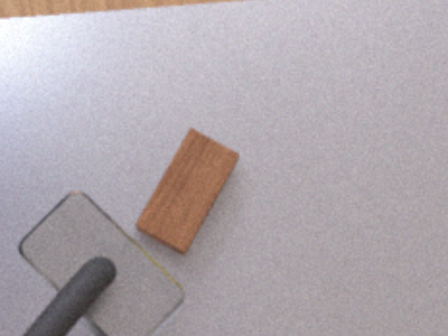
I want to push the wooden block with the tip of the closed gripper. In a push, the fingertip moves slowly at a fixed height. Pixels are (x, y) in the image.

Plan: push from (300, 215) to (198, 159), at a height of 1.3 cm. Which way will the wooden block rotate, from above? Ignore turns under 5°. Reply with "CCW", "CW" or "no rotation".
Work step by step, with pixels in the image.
In the image, it goes mostly left.
The center of mass is at (187, 192).
The push's line passes above the center of mass.
Pushing left, above the center of mass, turns it counterclockwise.
Answer: CCW
